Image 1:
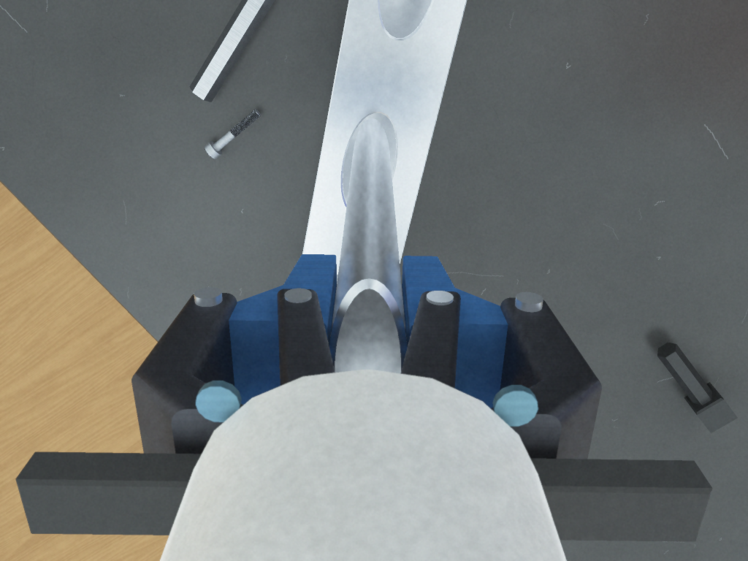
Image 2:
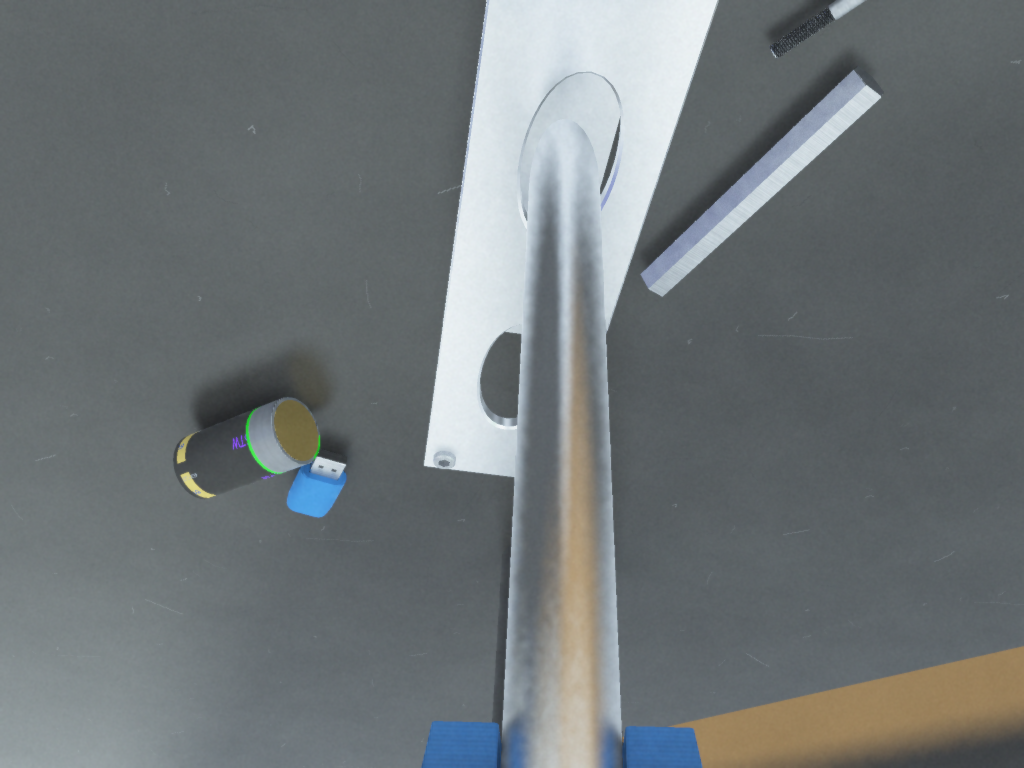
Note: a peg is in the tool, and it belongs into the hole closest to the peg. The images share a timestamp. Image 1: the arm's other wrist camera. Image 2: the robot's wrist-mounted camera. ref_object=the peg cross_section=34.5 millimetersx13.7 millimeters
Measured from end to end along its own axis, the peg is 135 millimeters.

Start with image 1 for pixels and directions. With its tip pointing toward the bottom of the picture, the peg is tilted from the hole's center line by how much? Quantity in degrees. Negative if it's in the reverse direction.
0.0
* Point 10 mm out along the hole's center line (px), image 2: (568, 196)
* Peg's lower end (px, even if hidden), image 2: (564, 194)
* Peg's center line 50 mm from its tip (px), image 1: (370, 211)
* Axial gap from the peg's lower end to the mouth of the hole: 6.7 mm
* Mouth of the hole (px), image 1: (368, 166)
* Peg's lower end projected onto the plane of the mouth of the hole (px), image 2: (564, 173)
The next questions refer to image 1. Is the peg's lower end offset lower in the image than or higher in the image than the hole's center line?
Higher
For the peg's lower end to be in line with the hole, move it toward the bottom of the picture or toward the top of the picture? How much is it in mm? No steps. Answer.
Down, 1.9 mm
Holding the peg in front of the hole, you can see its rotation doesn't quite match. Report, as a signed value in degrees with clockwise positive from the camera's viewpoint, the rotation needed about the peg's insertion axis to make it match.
+11.2 degrees
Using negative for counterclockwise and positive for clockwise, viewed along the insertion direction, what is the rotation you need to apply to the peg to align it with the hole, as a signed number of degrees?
+11.2°
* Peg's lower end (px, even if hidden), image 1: (371, 166)
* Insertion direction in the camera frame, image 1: [0.00, -0.43, 0.90]
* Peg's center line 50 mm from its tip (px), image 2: (563, 387)
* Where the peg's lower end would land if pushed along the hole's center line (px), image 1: (371, 161)
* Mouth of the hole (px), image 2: (568, 165)
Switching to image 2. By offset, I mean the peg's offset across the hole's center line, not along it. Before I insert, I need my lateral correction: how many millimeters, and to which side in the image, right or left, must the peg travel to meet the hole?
0.9 mm, right
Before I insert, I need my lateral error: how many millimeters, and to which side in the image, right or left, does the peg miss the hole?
0.9 mm, left
